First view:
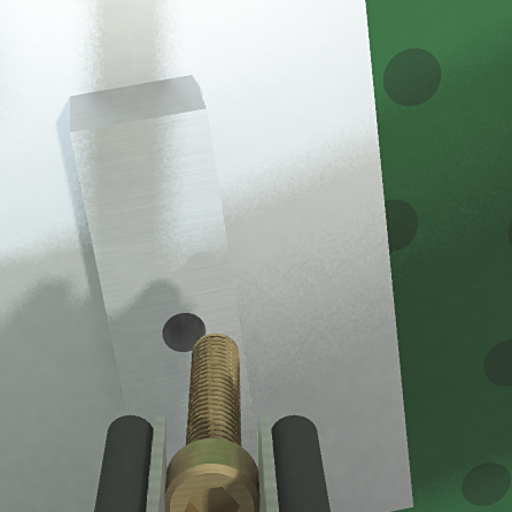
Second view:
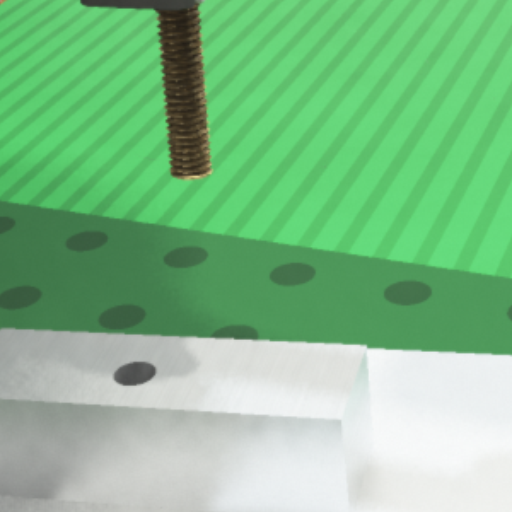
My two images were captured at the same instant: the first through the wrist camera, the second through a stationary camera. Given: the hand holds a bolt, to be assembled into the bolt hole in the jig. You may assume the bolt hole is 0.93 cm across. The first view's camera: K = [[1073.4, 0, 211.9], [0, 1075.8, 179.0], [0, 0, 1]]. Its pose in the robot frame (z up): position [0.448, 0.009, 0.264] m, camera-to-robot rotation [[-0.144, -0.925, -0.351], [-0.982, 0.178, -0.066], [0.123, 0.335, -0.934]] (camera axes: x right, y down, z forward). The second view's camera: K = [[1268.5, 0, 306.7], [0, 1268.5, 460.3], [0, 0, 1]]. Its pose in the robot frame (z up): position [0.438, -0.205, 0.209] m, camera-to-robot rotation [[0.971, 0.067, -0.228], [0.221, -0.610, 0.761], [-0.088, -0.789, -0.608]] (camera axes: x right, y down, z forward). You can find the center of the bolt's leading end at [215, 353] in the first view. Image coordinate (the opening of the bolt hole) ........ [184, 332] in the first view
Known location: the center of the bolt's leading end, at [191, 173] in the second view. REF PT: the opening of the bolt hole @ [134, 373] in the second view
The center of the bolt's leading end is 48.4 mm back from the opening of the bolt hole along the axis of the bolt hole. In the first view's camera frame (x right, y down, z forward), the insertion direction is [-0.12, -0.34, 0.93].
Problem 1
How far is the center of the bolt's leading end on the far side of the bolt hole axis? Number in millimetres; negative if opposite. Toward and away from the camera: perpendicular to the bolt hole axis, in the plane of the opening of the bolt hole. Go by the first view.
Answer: -21

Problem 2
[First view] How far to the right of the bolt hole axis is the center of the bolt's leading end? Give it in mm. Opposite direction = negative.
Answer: 5

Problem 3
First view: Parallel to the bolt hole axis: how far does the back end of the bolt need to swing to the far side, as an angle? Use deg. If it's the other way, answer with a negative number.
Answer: 2

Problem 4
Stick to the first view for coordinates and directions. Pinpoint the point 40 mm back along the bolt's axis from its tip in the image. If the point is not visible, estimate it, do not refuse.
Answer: [211, 505]

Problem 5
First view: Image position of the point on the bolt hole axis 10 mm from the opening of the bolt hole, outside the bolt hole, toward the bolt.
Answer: [189, 355]

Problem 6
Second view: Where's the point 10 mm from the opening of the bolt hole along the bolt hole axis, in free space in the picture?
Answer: [126, 334]

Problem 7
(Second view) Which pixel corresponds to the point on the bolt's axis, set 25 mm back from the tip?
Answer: [180, 34]

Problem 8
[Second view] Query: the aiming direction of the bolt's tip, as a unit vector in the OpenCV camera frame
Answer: [0.03, 0.86, 0.50]

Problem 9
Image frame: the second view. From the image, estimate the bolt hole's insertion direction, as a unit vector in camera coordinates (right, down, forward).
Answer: [0.09, 0.79, 0.61]

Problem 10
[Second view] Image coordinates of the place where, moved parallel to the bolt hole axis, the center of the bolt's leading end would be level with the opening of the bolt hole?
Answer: [224, 388]

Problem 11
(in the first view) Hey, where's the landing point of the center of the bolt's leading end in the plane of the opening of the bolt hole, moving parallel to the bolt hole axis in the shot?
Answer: [185, 238]
